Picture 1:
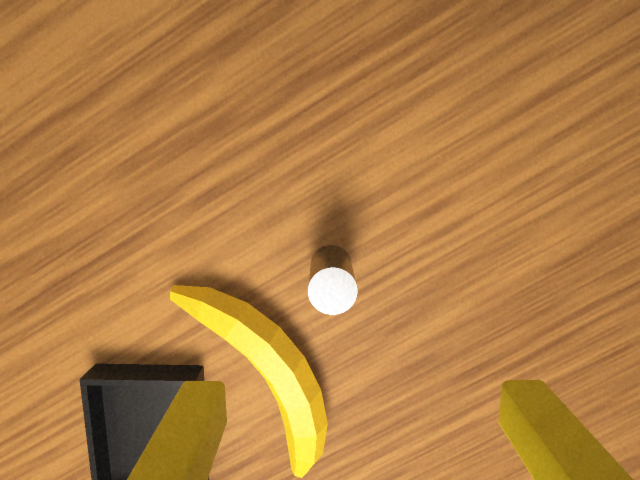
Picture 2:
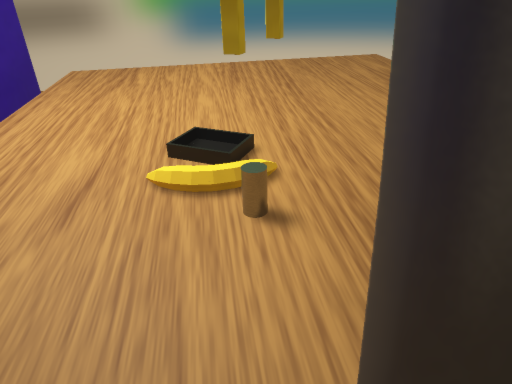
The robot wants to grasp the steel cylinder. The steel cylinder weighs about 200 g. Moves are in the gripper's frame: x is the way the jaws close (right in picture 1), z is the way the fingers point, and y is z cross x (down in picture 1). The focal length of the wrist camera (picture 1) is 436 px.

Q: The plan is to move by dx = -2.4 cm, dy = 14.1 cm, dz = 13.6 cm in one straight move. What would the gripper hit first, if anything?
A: Nothing

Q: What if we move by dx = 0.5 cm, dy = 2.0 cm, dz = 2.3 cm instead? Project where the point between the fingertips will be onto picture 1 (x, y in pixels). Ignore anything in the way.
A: (370, 416)

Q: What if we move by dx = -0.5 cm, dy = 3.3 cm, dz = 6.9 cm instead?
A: (335, 379)

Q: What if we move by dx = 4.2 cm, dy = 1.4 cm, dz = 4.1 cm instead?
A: (469, 370)

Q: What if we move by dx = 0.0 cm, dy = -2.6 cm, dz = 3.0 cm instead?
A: (355, 275)

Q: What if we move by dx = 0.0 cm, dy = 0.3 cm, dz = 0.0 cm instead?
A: (362, 412)

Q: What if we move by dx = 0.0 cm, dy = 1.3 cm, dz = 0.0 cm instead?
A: (361, 448)

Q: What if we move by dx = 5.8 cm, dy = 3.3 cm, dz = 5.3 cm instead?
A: (495, 399)

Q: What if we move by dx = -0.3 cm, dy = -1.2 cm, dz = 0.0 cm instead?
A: (350, 362)
